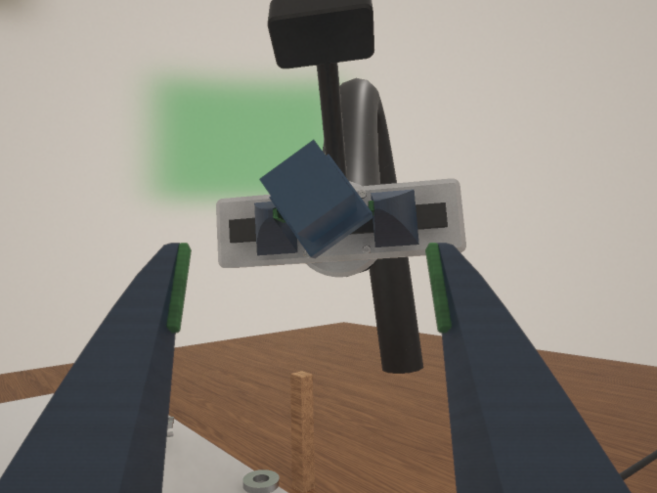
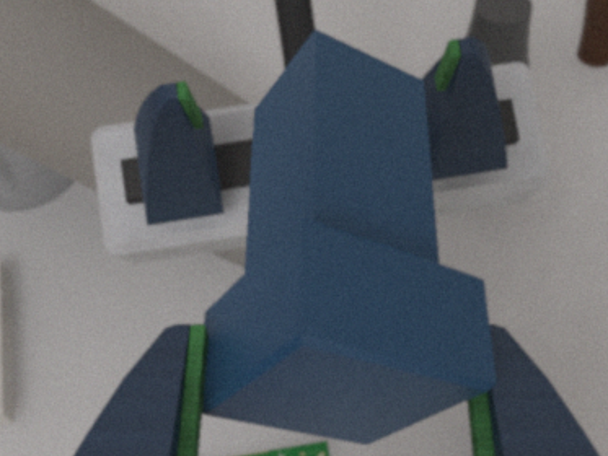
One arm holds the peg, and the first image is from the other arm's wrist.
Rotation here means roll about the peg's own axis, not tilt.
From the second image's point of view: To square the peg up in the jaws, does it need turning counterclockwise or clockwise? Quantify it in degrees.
counterclockwise, 31.4 deg

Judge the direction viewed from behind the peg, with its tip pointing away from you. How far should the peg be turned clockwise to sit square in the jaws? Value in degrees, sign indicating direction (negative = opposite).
-31.4

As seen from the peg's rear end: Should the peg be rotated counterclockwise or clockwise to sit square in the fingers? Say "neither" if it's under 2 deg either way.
counterclockwise
